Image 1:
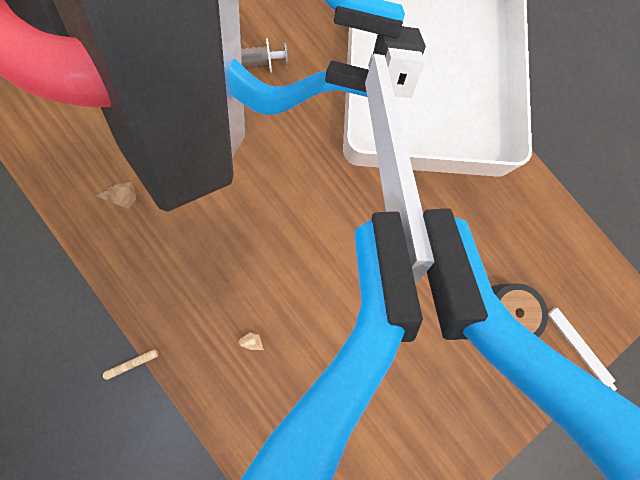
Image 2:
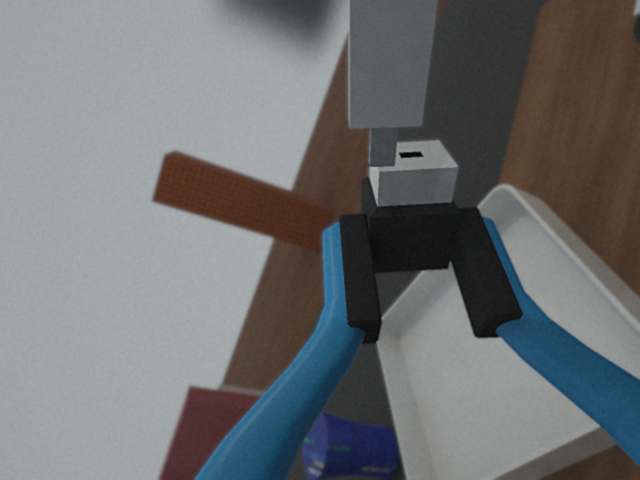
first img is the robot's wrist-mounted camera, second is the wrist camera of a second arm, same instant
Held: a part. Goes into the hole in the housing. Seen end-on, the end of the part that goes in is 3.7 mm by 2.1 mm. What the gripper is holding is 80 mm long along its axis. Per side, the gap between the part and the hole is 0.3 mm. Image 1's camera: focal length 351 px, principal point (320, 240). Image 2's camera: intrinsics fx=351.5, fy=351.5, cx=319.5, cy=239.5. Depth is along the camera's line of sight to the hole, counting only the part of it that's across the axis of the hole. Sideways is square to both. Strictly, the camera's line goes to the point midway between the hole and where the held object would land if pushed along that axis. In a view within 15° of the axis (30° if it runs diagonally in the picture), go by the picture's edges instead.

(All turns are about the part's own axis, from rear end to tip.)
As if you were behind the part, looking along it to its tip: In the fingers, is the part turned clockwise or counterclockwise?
clockwise

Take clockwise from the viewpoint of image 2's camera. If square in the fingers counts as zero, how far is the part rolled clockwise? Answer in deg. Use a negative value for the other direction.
14

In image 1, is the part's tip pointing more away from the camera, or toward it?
away

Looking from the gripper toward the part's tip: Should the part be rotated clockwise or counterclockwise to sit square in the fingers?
counterclockwise
